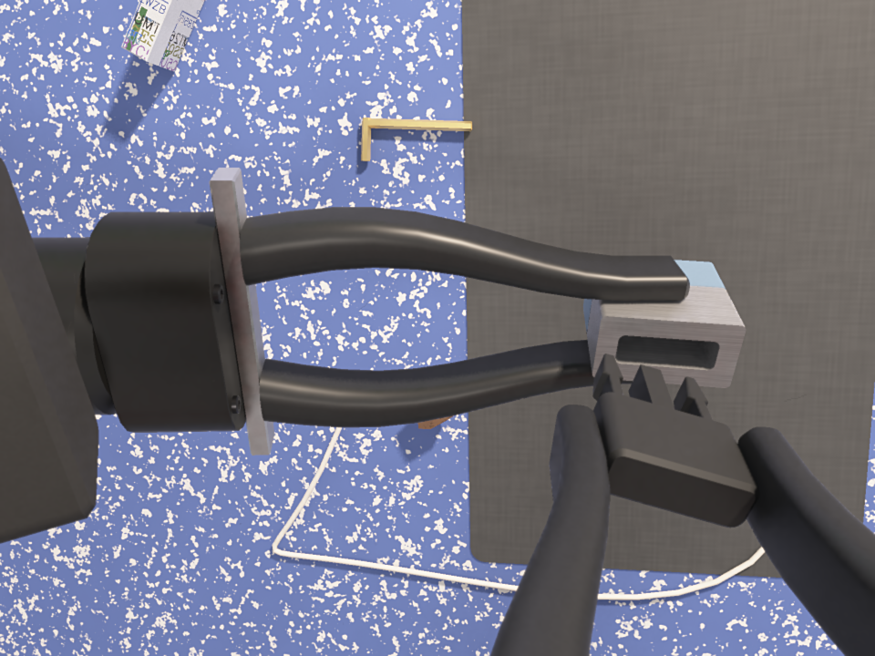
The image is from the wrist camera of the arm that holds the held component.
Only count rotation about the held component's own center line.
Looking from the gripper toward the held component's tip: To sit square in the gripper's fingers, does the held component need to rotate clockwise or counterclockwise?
Counterclockwise
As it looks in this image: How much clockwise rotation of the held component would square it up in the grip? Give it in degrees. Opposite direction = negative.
-10
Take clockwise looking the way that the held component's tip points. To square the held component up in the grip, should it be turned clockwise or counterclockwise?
Counterclockwise
